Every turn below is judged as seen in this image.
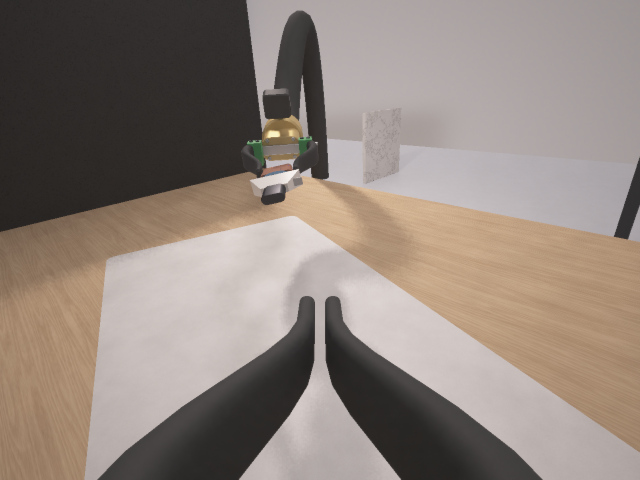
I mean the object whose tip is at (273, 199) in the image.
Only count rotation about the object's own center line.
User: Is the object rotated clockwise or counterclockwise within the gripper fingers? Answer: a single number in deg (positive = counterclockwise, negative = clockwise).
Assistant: 9

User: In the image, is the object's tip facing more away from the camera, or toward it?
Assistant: toward
